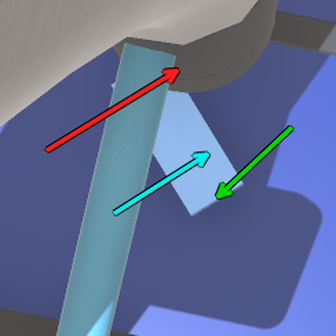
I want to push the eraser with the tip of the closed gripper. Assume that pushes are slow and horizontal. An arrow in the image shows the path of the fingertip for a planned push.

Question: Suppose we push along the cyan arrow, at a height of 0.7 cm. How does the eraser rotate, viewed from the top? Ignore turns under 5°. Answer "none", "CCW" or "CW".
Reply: CCW
